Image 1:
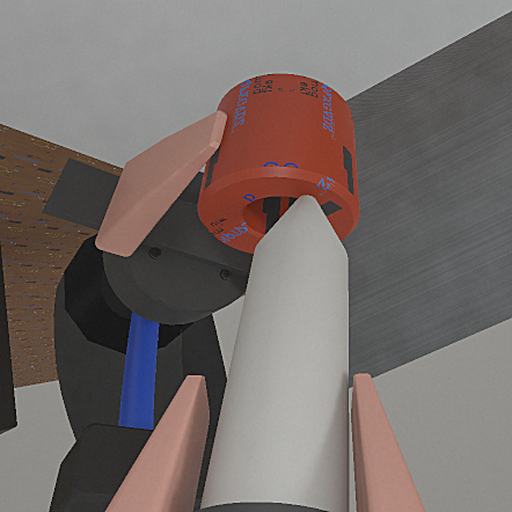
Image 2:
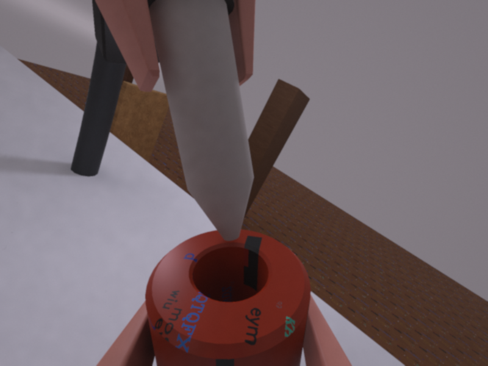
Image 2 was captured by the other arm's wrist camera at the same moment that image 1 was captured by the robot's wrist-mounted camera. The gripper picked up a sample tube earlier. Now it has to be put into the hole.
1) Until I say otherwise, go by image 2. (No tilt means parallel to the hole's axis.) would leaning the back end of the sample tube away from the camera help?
no

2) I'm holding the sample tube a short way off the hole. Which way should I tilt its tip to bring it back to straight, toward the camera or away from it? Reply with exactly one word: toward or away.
away

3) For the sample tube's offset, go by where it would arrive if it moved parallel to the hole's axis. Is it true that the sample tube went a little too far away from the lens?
Yes

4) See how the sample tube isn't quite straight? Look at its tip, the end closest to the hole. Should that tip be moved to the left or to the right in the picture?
Left

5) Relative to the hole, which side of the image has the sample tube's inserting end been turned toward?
Right

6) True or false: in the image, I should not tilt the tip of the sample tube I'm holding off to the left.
False
